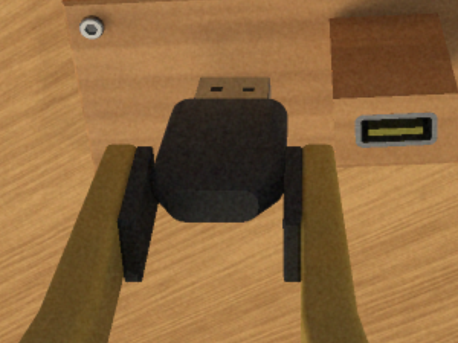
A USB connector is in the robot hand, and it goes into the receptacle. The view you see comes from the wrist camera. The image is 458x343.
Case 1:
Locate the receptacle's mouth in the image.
[396, 130]
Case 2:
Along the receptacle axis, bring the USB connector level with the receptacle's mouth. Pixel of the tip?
[235, 86]
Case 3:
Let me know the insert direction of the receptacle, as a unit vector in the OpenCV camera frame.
[0.00, -0.46, 0.89]
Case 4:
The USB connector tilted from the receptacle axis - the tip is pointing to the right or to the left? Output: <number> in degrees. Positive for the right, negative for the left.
0
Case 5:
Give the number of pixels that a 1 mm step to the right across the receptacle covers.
5.7
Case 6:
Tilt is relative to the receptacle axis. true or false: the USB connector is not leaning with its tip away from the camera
false
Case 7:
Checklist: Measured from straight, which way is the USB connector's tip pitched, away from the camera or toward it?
The tip is pitched 10° away from the camera.
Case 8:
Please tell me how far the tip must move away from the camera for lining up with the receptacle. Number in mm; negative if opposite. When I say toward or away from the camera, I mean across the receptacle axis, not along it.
9.6
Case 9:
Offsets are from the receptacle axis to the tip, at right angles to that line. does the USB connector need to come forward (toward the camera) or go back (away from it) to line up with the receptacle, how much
back, 9.6 mm
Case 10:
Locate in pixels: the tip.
[235, 88]
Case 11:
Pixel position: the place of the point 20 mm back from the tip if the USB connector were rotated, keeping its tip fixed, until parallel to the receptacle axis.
[226, 160]
